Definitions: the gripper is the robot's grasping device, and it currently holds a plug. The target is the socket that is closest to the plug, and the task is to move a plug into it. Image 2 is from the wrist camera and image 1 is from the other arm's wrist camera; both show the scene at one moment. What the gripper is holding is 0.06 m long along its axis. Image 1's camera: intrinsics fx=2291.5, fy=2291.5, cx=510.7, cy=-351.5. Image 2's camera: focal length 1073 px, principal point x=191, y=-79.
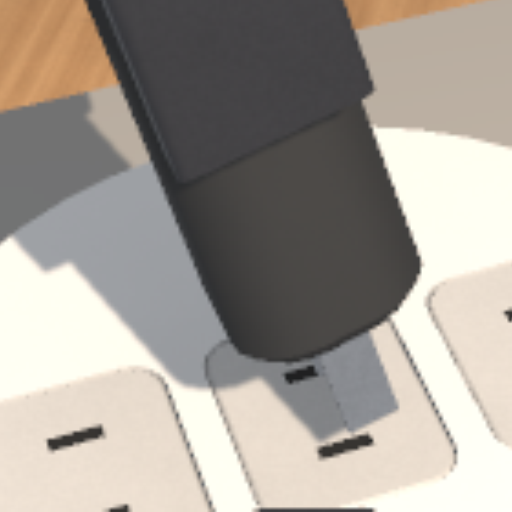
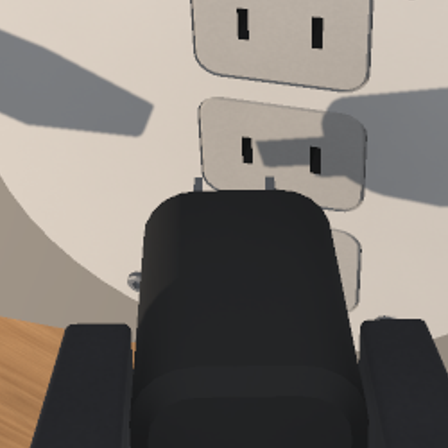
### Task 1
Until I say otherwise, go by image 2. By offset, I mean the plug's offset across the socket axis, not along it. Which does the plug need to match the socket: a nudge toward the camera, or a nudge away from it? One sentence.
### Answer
It needs a nudge toward the camera.

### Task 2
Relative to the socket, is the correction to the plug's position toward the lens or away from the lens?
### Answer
Toward the lens

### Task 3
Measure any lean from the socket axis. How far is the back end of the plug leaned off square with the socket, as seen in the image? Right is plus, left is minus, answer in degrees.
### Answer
11°

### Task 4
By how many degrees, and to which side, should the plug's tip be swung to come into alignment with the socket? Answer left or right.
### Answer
11 degrees, right

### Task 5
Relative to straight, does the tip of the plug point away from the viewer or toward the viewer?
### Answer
away

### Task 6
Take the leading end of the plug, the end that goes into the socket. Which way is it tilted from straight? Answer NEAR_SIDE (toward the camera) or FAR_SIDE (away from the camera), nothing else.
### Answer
FAR_SIDE

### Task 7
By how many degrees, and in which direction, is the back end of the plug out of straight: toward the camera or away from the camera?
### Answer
17°, toward the camera

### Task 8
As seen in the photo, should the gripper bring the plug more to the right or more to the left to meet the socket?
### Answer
It should bring it more to the right.

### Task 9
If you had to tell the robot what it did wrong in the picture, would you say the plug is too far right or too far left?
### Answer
I'd say it's too far left.
